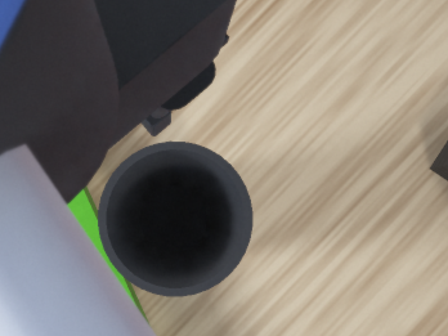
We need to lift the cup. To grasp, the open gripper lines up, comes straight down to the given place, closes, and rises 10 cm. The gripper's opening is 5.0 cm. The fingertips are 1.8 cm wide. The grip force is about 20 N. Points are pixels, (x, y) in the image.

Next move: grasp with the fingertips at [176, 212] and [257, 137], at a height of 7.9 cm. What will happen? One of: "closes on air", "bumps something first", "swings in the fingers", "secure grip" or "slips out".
secure grip
